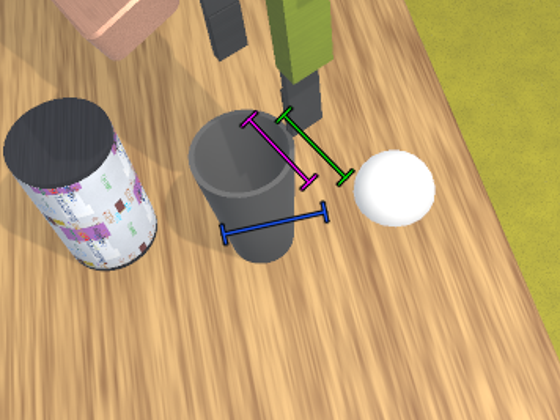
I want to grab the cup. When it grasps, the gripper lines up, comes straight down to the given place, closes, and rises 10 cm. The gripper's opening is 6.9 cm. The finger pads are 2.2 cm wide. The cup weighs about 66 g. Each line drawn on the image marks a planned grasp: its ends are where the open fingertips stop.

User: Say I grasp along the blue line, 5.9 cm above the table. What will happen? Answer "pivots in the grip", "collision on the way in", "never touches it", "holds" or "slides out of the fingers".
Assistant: collision on the way in
